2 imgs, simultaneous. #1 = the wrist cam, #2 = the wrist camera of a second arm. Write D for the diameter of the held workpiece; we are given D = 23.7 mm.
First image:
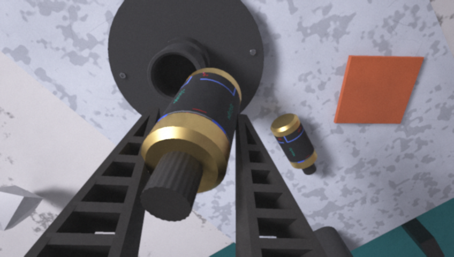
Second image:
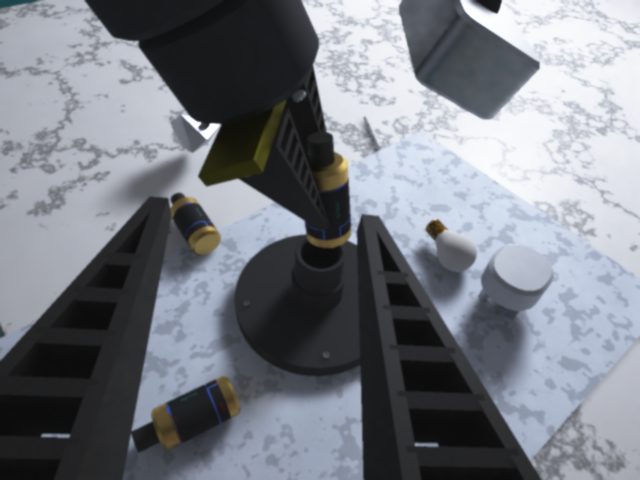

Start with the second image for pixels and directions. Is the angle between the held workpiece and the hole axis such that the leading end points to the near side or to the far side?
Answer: Near side
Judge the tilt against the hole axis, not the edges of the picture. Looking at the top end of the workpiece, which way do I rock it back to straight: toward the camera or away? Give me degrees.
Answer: Toward the camera, 10°
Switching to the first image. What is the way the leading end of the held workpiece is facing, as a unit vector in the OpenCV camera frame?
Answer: [0.14, -0.55, 0.82]
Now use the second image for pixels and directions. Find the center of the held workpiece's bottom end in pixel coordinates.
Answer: [329, 236]
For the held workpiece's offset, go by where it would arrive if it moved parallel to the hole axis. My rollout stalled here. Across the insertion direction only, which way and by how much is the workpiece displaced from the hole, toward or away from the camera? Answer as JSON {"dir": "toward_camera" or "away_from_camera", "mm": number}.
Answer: {"dir": "toward_camera", "mm": 21.4}
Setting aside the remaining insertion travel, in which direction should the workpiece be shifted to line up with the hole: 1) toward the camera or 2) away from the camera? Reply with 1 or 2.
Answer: 2
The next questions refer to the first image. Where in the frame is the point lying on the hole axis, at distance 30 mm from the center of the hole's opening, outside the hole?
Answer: [165, 94]
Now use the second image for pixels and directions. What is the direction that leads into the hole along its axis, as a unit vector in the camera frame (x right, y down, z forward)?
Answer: [-0.06, 0.66, 0.75]
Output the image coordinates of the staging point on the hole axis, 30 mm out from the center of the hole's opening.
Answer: [323, 218]
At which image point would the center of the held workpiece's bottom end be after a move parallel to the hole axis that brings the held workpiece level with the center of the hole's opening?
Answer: [324, 280]
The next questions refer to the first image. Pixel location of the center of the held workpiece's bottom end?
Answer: [213, 93]
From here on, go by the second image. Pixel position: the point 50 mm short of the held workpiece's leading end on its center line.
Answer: [321, 150]
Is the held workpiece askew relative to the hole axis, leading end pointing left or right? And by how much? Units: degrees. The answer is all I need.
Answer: Right, 9°
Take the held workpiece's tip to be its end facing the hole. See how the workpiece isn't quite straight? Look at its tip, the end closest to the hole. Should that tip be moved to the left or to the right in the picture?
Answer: Left
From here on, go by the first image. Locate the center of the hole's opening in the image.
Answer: [175, 77]
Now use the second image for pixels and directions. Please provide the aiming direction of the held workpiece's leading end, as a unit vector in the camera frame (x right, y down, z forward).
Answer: [0.09, 0.78, 0.62]
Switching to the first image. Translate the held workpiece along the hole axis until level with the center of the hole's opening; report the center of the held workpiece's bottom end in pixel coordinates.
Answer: [214, 72]
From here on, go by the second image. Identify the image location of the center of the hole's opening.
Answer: [320, 251]
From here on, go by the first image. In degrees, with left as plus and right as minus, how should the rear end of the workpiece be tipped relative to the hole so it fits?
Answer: -10°
